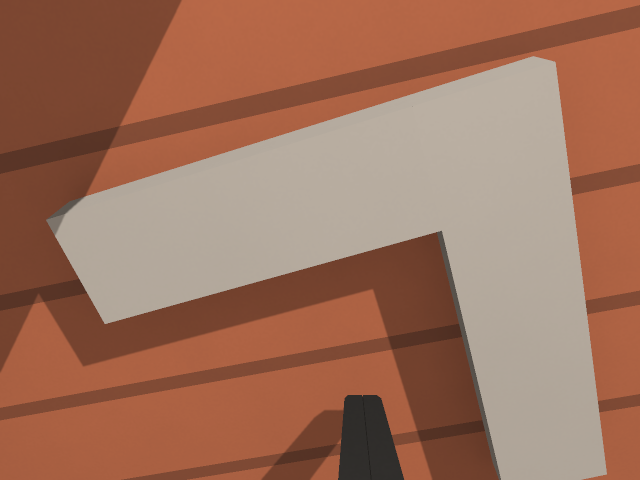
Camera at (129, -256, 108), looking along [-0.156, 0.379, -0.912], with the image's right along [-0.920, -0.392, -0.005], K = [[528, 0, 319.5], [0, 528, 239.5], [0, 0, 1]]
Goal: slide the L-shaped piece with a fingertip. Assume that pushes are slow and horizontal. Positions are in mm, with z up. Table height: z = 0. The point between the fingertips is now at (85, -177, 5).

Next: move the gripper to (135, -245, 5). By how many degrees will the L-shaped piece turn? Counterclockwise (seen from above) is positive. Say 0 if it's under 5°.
-25
